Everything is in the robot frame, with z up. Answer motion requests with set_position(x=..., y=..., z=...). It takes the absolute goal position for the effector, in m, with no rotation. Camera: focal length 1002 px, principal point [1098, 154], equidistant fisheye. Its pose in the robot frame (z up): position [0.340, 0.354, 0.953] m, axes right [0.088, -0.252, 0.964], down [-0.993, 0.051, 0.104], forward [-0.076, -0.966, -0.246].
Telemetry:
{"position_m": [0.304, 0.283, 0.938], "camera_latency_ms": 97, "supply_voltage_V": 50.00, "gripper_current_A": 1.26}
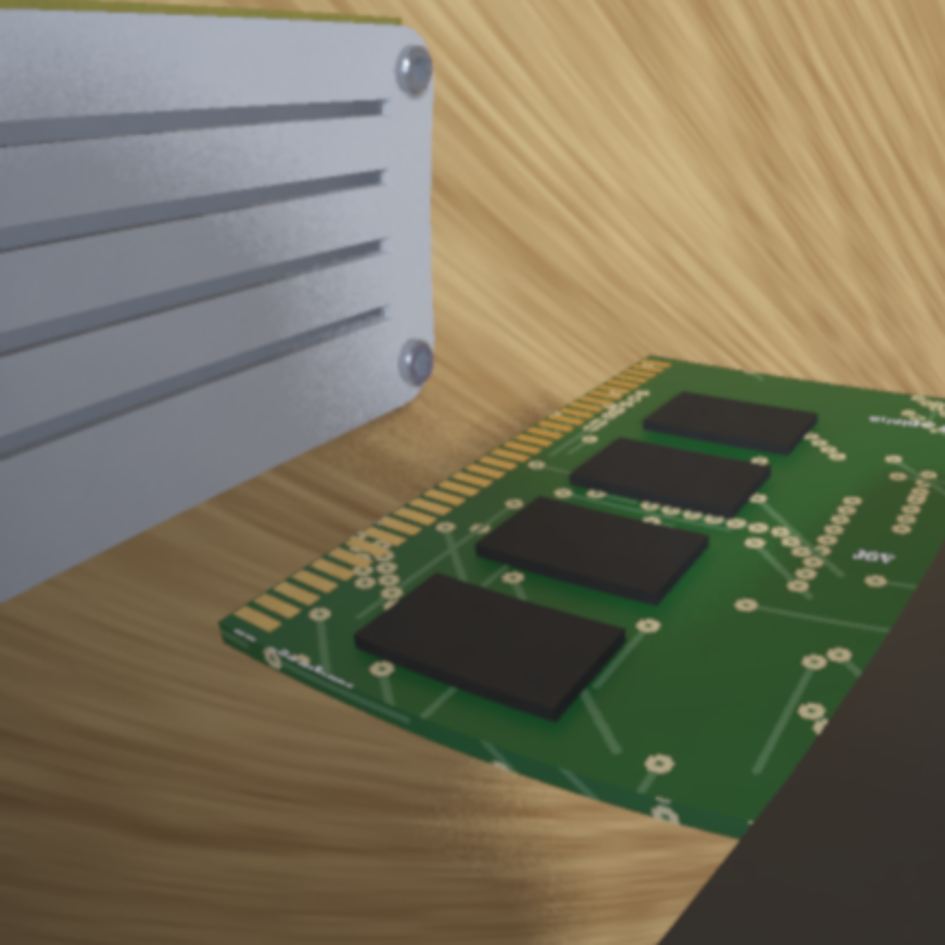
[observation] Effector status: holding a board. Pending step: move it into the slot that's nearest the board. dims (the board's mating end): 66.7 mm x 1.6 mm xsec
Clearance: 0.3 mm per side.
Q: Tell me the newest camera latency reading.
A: 97 ms

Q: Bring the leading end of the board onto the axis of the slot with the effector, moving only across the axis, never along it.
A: set_position(x=0.304, y=0.283, z=0.938)

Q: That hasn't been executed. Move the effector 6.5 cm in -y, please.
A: set_position(x=0.304, y=0.218, z=0.938)
